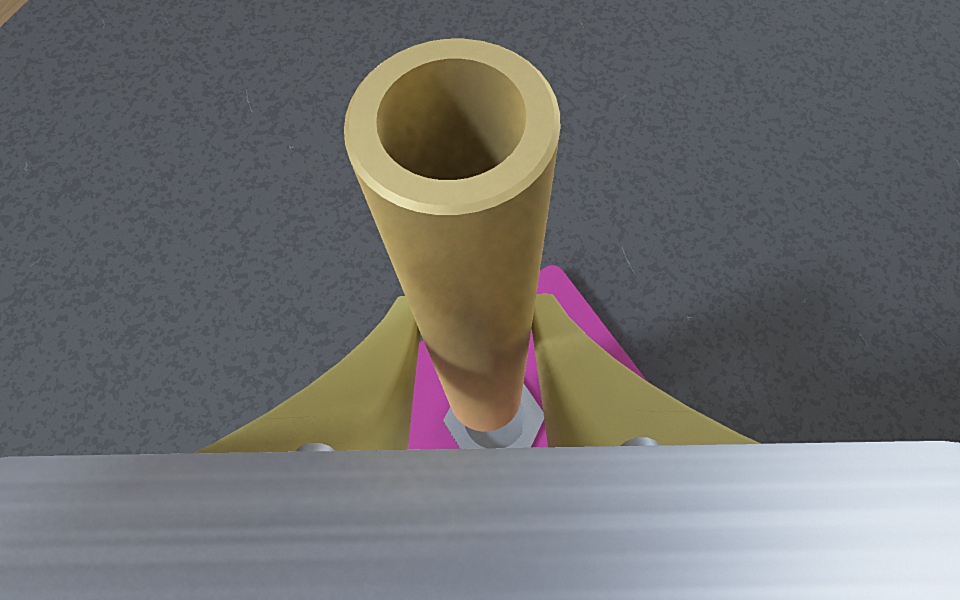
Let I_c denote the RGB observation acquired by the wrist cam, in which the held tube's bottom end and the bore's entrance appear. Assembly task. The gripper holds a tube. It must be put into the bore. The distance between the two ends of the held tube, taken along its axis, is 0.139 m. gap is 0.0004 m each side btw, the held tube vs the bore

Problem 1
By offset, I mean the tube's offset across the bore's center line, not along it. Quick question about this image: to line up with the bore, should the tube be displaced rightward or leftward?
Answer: It should be displaced rightward.

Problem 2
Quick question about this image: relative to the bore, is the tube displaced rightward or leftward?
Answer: It's displaced leftward.

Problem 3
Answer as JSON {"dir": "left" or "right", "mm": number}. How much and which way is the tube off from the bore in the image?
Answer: {"dir": "left", "mm": 6}

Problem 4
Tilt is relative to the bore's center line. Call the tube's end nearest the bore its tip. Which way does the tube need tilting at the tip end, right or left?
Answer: Left

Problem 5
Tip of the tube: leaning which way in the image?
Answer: Right
